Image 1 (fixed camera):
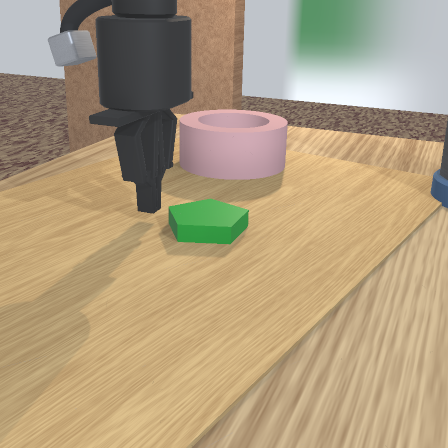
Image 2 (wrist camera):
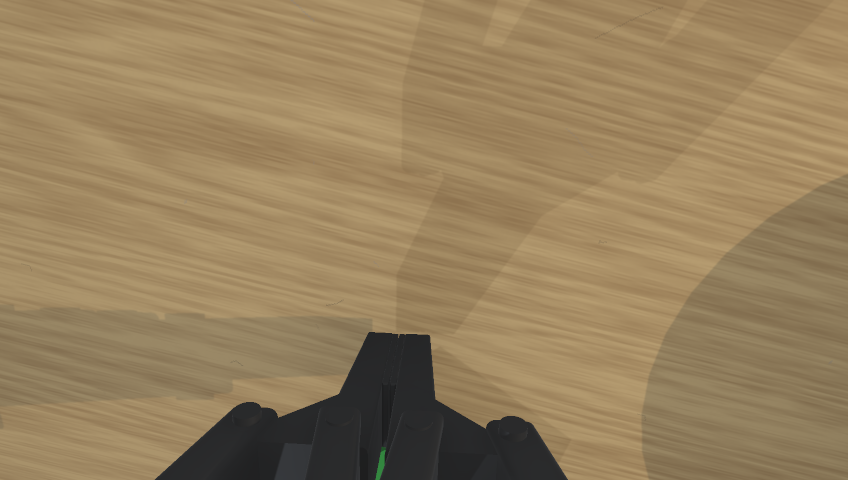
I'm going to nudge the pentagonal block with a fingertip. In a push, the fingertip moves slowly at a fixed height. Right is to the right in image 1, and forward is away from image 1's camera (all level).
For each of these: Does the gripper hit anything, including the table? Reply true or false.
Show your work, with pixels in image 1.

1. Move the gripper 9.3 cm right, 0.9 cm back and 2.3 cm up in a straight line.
Path of the gripper's tip: (149, 209) to (264, 189)
Height above the table: 0.9 cm to 3.2 cm
After 1.2 cm, a finger hits the pentagonal block at (168, 206).
Answer: true
